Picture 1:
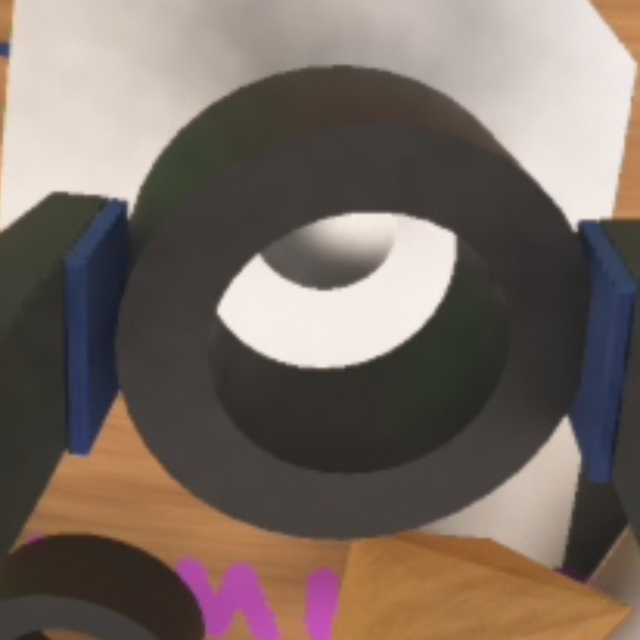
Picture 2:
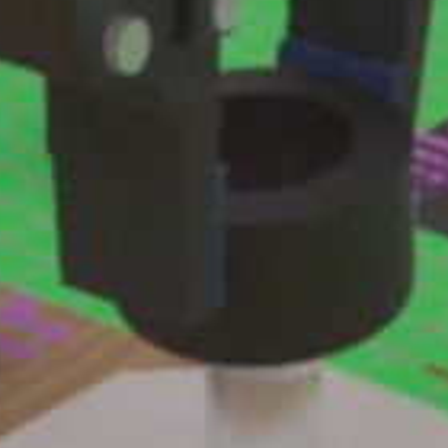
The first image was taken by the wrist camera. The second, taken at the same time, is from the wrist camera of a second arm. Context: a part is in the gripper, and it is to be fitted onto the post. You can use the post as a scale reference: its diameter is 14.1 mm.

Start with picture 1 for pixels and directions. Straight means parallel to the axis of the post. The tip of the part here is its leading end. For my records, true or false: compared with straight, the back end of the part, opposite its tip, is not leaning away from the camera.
False

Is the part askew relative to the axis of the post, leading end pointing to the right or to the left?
Left
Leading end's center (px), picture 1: [330, 258]
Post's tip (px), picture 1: [323, 222]
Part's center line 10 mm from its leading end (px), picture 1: [347, 306]
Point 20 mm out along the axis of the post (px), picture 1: [313, 303]
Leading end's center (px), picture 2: [264, 281]
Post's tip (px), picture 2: [264, 352]
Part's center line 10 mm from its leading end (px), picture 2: [258, 204]
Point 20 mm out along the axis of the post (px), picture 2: [273, 192]
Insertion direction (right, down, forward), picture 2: [-0.10, 0.80, 0.60]
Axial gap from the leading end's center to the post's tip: 9.5 mm
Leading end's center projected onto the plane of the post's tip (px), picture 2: [260, 354]
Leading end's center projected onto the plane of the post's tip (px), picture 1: [334, 223]
